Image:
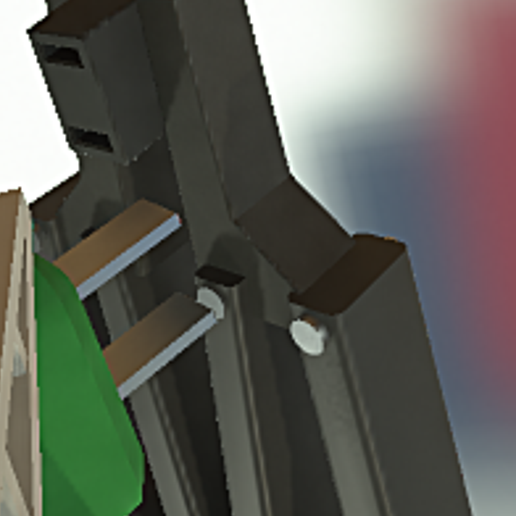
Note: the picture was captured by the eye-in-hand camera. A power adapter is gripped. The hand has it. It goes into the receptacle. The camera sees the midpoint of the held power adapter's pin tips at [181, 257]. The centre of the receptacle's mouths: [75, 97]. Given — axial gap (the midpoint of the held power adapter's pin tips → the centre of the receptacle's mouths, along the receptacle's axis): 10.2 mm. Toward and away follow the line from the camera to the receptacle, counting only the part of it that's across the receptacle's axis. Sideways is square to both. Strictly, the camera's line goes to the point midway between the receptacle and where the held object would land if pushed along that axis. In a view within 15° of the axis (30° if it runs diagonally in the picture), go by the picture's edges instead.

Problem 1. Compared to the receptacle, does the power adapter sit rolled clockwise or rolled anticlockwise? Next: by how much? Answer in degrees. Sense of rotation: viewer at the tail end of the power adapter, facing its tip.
Anticlockwise, 2.7 degrees

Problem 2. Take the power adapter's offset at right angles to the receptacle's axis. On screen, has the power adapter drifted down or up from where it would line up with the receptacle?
Down

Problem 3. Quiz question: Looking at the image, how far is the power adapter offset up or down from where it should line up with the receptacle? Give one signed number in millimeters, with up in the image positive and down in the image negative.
-22 mm

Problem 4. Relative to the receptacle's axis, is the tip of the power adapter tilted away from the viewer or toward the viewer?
Toward

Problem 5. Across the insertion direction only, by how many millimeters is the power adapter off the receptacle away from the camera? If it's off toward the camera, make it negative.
-11 mm

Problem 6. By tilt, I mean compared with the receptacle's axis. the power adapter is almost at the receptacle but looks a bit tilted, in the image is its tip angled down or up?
its tip is angled down.

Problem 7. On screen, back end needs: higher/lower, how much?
Lower, 6.1°
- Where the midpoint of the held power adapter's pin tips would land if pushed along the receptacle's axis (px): [234, 204]
